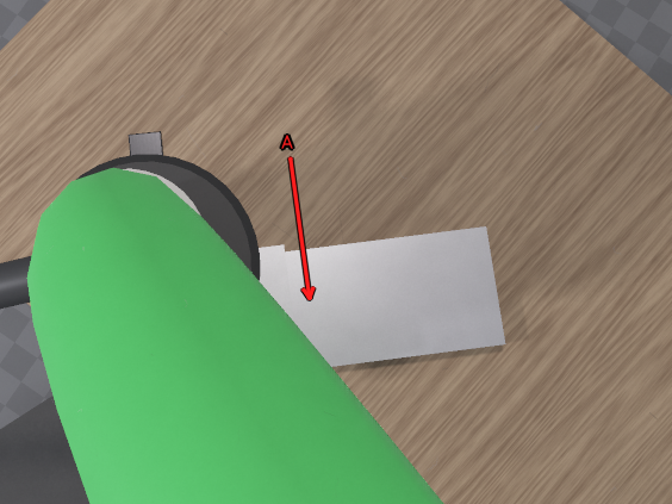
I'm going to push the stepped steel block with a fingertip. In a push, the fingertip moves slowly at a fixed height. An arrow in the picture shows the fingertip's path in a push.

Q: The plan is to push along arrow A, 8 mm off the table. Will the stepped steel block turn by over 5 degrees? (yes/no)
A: no
